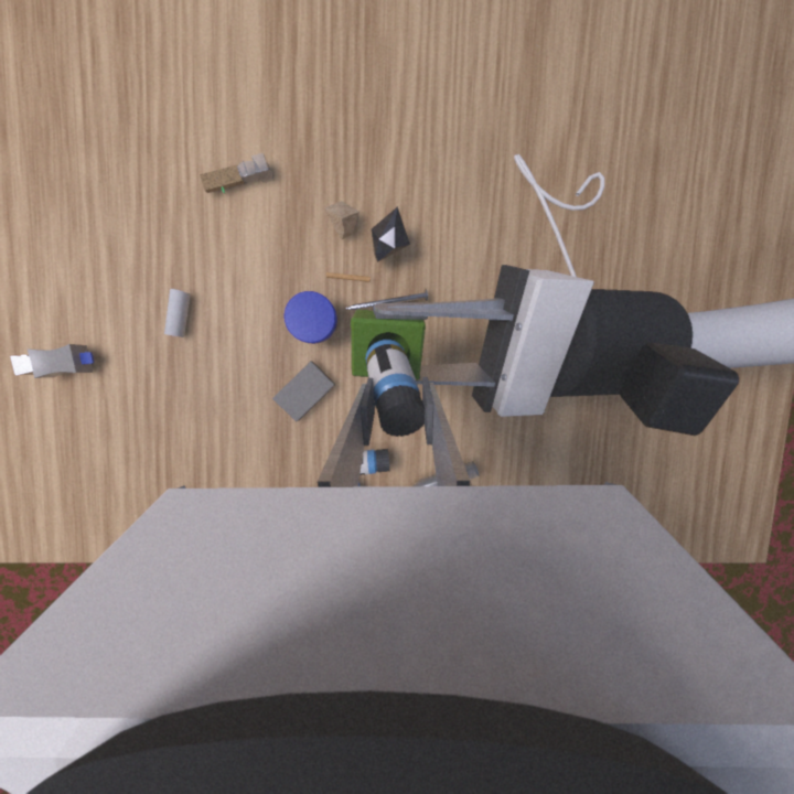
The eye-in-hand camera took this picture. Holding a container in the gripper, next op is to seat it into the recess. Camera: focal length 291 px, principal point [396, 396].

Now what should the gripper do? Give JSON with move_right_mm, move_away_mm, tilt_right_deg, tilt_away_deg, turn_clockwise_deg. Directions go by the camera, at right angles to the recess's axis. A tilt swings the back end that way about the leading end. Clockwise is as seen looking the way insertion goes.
{"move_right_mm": 2.0, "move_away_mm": -0.6, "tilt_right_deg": -13, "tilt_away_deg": -10, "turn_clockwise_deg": 0}
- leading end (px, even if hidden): [385, 355]
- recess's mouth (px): [388, 353]
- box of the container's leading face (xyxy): [368, 341, 400, 368]
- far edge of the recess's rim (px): [386, 372]
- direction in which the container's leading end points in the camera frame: [-0.19, -0.66, 0.73]
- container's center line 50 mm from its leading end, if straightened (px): [379, 399]
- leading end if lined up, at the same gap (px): [388, 354]
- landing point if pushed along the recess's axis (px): [385, 353]
